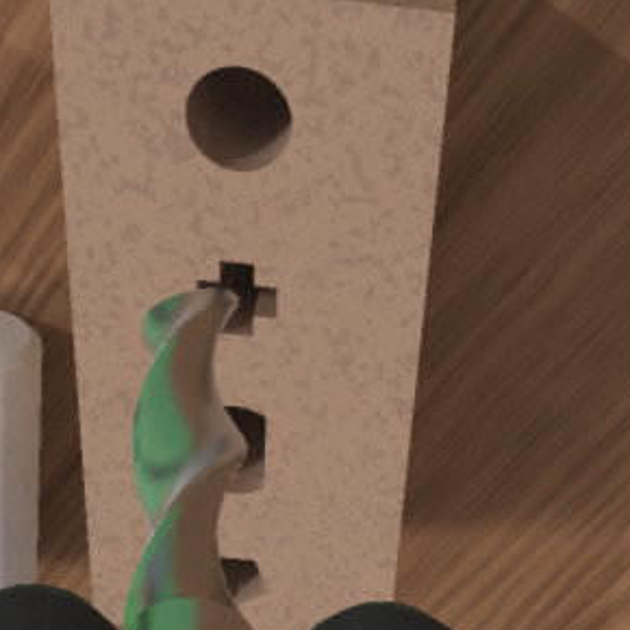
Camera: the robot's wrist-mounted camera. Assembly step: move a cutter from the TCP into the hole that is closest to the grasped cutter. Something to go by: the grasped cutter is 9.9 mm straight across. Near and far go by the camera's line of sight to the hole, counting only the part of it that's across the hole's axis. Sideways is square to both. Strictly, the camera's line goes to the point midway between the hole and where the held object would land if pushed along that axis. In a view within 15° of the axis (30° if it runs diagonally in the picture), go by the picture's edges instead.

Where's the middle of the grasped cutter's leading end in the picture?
(190, 312)

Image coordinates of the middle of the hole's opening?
(239, 120)

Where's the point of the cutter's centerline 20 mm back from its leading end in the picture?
(190, 434)

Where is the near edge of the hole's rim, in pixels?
(253, 69)

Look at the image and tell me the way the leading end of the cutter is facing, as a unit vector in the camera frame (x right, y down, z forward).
[-0.13, -0.70, 0.70]

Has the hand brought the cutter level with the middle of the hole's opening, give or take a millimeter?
No

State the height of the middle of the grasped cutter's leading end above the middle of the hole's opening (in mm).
36 mm

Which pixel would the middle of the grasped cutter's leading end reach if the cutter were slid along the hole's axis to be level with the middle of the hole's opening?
(235, 157)

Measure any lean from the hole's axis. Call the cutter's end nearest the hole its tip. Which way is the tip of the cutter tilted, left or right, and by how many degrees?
Left, 8 degrees

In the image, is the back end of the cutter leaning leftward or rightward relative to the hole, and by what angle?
Rightward, 8°

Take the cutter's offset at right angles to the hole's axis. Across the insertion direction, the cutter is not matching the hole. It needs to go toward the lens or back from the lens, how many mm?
Toward the lens, 4 mm.

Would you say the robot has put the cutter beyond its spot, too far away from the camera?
Yes
